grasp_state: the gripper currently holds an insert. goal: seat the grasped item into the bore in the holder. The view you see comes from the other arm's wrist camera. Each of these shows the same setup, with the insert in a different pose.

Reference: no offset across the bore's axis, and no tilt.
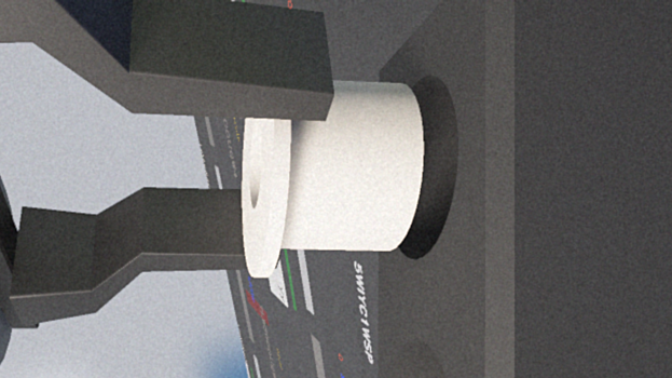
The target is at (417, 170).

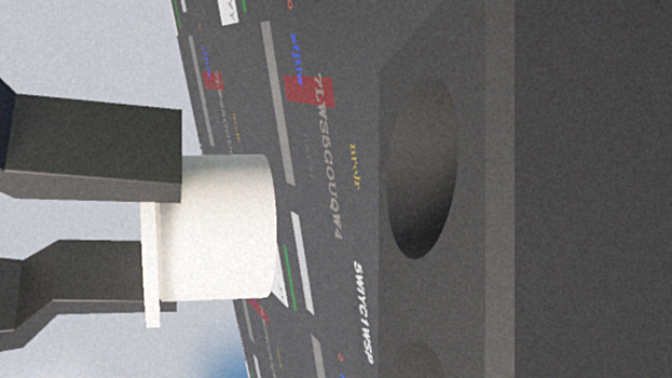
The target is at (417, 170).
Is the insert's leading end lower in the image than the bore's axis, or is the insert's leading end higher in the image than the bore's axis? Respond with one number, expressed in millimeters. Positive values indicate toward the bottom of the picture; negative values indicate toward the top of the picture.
9.4
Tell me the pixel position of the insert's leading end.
(262, 226)
